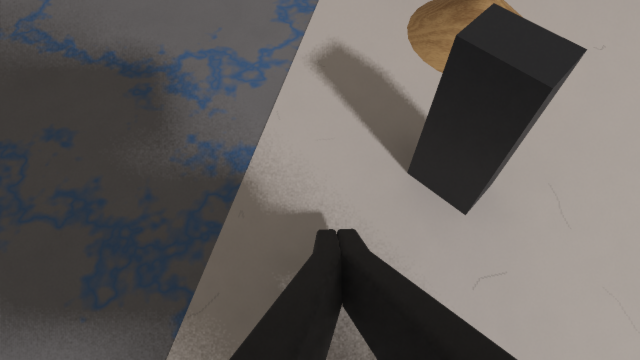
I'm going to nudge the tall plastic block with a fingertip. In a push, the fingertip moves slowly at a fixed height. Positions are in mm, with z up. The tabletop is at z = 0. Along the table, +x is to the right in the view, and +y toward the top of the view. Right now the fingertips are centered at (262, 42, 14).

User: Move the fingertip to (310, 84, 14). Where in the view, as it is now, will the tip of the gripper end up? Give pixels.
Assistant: (444, 163)

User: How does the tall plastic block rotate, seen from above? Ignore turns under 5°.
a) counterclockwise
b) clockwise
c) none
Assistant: b

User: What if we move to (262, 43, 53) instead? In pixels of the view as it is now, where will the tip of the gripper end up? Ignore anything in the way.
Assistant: (342, 202)

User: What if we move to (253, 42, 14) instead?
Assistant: (312, 255)
